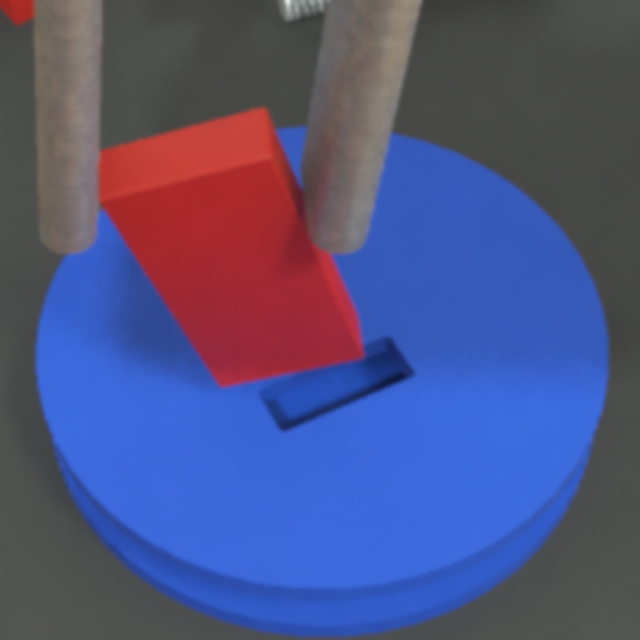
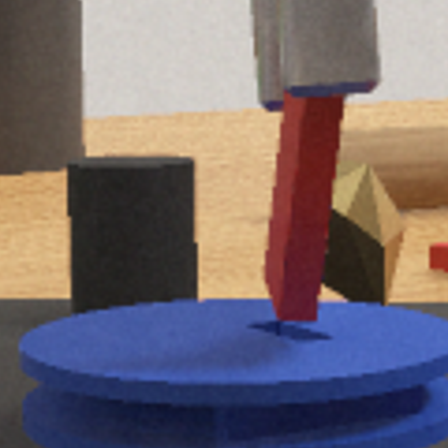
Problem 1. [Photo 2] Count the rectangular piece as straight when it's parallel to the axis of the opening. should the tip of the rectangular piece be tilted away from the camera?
no
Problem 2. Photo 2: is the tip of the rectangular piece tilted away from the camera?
yes
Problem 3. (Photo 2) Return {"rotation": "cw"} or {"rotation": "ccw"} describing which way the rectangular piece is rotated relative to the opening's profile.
{"rotation": "cw"}
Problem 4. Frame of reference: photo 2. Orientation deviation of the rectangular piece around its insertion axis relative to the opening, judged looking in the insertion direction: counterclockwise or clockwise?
clockwise
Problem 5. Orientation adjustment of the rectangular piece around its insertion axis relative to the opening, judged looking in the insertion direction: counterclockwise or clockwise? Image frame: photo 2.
counterclockwise
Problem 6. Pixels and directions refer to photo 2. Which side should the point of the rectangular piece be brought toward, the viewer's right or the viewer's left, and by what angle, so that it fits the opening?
The viewer's right, 7.1°
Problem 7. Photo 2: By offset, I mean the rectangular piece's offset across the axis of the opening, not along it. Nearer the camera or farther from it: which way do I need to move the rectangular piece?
Farther from it.
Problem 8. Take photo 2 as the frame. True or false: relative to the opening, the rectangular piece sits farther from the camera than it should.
False
